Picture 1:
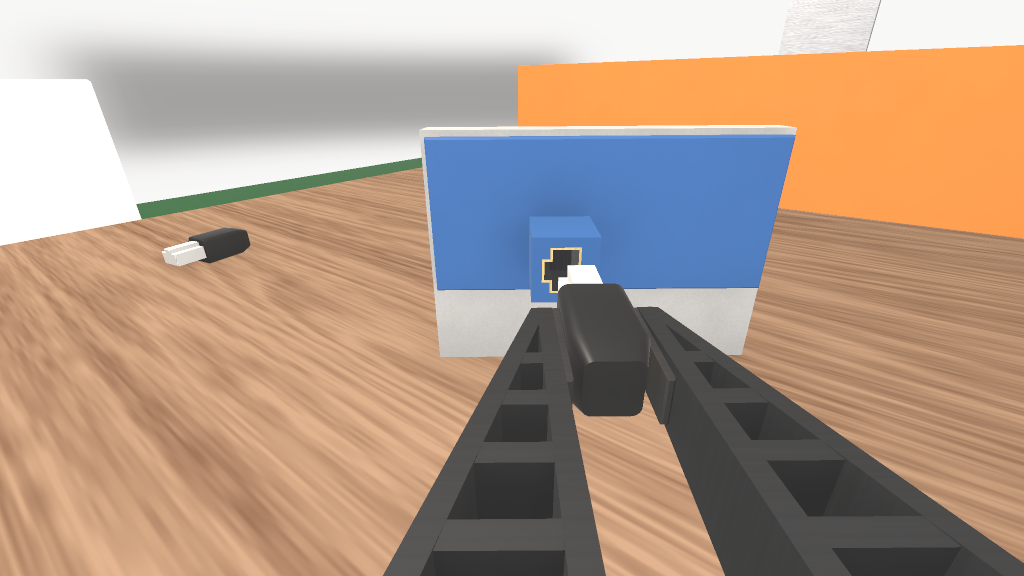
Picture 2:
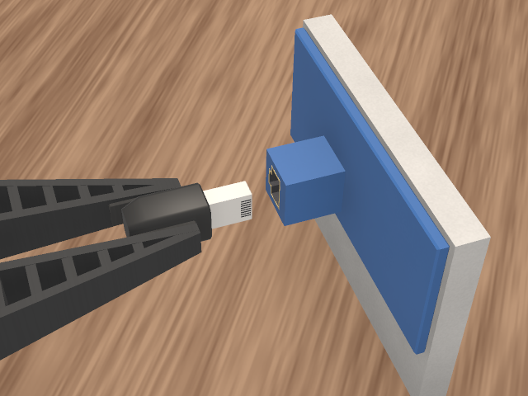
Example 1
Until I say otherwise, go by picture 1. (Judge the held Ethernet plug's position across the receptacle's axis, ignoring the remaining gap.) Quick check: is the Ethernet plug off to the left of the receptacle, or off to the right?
It's off to the right.
